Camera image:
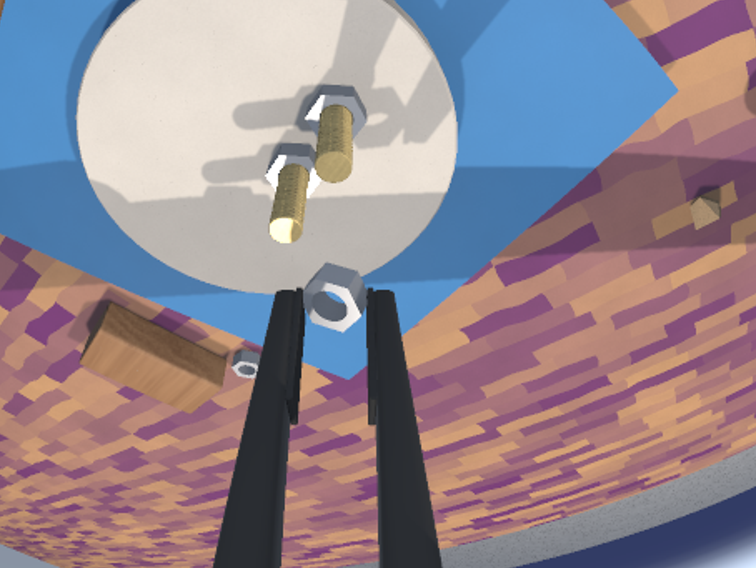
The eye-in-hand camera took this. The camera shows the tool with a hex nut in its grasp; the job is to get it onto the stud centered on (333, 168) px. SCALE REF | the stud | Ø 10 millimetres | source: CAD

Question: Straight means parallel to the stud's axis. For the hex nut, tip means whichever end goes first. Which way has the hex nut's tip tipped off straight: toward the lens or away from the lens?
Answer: Away from the lens, by 7°.
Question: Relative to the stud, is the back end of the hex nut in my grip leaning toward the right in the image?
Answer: No
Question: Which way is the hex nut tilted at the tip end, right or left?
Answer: Right
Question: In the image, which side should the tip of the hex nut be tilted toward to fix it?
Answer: Left
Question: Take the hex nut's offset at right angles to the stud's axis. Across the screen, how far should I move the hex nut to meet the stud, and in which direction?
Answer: 3 mm to the left
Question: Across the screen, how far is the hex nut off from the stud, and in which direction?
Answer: 3 mm to the right
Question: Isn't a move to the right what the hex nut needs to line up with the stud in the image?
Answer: No
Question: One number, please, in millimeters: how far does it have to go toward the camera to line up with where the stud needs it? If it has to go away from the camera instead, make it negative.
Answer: +34 mm
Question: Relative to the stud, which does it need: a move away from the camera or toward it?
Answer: toward
